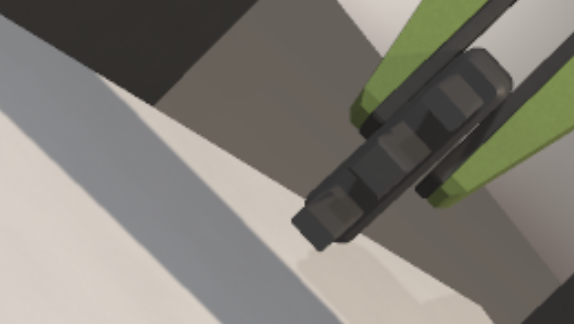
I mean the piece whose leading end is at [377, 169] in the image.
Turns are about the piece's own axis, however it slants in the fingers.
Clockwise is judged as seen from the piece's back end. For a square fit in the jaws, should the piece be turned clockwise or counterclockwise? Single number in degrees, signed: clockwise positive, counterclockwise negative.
+2

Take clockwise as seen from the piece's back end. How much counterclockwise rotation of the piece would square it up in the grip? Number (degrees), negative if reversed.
-2

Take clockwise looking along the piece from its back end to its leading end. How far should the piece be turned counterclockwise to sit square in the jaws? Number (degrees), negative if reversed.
-2
